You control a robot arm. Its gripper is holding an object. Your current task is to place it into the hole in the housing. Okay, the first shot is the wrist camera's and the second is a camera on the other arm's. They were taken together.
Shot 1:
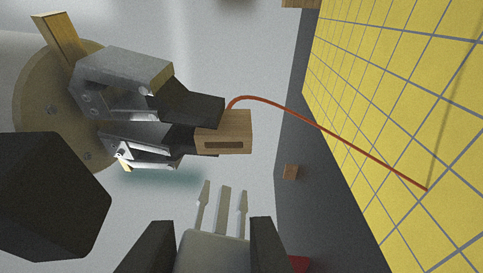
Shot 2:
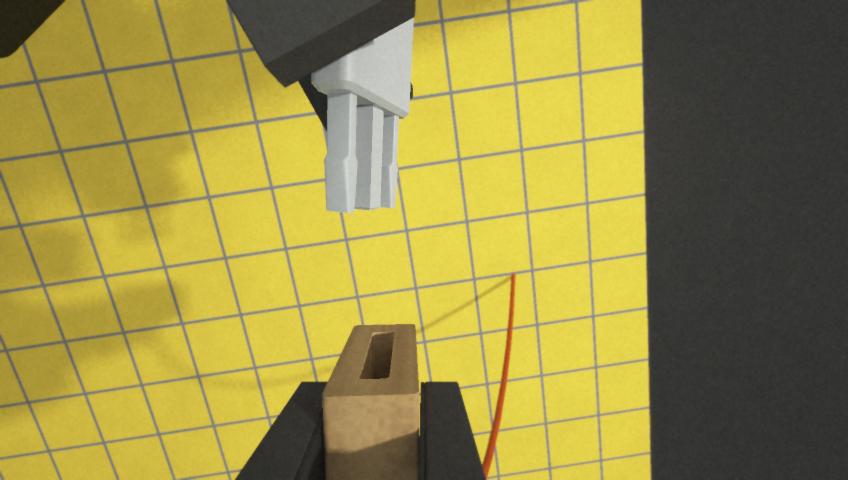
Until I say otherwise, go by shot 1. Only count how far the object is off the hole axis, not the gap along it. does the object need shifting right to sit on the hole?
no
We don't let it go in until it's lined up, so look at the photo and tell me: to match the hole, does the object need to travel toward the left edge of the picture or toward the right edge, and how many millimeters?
Toward the left edge, 2.1 mm
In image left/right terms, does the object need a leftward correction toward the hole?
Yes
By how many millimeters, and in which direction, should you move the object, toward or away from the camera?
2.7 mm away from the camera
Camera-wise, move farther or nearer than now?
Farther
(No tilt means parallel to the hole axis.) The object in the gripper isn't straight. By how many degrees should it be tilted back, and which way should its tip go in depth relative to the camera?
4°, tip away from the camera
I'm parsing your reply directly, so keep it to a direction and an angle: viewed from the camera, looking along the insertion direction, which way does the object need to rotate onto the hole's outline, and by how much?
counterclockwise 23°
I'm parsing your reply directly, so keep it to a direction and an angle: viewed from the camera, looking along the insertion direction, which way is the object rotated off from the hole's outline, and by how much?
clockwise 23°
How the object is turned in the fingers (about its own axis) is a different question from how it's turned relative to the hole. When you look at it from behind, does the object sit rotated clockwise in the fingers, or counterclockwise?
clockwise
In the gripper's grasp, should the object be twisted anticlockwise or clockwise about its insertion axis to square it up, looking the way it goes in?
Anticlockwise
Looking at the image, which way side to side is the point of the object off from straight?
Right
